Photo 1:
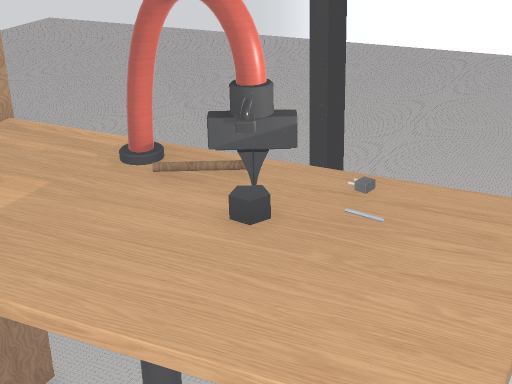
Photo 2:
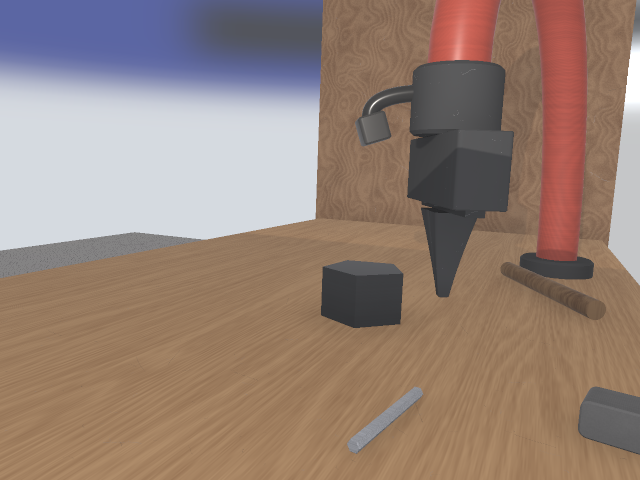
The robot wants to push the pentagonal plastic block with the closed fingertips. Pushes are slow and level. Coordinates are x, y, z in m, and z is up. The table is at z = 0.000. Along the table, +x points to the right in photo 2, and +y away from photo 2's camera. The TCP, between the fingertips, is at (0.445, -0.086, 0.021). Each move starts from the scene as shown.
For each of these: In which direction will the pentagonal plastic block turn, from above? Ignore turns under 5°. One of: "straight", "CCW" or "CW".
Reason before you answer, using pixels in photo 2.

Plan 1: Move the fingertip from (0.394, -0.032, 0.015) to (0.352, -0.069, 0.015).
Center of mass: (363, 292)
Path: (375, 287) to (333, 294)
Looking along the push, its line passes 0.028 m right of the center of mass.
Pushing on the right turns it counterclockwise.
Answer: CCW

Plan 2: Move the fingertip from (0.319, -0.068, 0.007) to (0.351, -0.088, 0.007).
Center of mass: (363, 292)
Path: (297, 301) to (332, 309)
Looking along the push, its line passes 0.019 m right of the center of mass.
Pushing on the right turns it counterclockwise.
Answer: CCW

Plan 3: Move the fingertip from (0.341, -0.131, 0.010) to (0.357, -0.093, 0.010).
Center of mass: (363, 292)
Path: (322, 320) to (340, 307)
Looking along the push, its line passes 0.014 m left of the center of mass.
Pushing on the left turns it clockwise.
Answer: CW

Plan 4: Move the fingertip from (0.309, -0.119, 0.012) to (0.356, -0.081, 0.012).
Center of mass: (363, 292)
Path: (282, 311) to (339, 301)
Looking along the push, its line passes 0.015 m left of the center of mass.
Pushing on the left turns it clockwise.
Answer: CW

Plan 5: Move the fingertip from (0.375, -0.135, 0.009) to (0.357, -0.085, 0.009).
Center of mass: (363, 292)
Path: (365, 324) to (339, 306)
Looking along the push, its line passes 0.020 m left of the center of mass.
Pushing on the left turns it clockwise.
Answer: CW

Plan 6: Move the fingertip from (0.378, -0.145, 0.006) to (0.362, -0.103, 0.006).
Center of mass: (363, 292)
Path: (370, 332) to (346, 315)
Looking along the push, its line passes 0.022 m left of the center of mass.
Pushing on the left turns it clockwise.
Answer: CW
